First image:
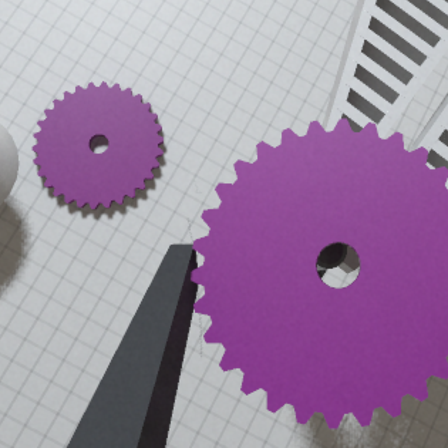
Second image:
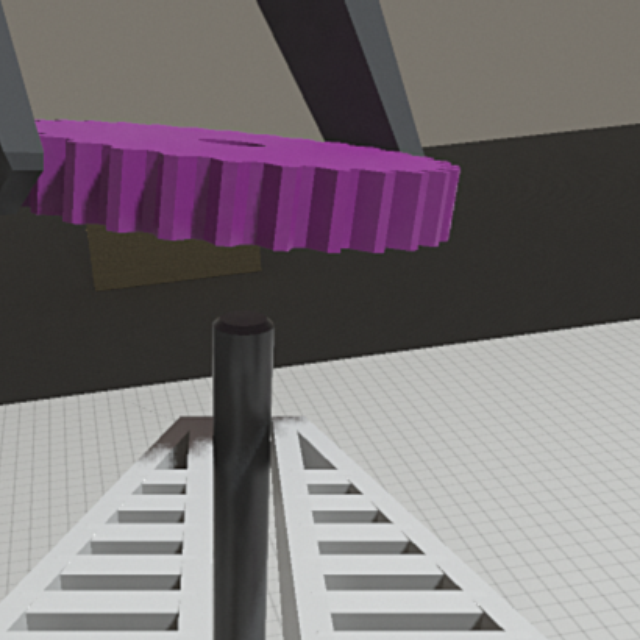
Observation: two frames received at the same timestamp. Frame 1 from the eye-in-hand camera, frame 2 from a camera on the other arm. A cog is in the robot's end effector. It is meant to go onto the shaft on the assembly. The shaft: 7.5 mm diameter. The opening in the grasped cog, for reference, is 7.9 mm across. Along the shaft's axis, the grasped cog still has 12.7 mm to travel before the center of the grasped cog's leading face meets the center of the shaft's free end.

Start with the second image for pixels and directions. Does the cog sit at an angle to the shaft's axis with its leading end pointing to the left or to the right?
left

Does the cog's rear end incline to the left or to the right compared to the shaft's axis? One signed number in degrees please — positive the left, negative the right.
-5

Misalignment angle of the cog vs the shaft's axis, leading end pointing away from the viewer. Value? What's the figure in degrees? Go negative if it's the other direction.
-5

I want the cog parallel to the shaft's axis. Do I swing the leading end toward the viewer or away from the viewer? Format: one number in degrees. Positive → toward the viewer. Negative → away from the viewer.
-5

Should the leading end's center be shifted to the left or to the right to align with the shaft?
right

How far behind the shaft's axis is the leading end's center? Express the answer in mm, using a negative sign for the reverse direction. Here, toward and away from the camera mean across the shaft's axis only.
2.6
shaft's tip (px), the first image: [329, 249]
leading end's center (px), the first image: [338, 265]
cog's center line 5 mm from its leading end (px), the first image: [338, 265]
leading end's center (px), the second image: [225, 209]
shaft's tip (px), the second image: [243, 318]
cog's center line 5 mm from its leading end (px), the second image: [230, 166]
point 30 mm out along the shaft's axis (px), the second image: [246, 56]
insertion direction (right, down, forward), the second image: [0.00, 0.92, 0.40]
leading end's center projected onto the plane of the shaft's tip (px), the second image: [225, 311]
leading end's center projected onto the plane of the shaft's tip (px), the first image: [330, 266]
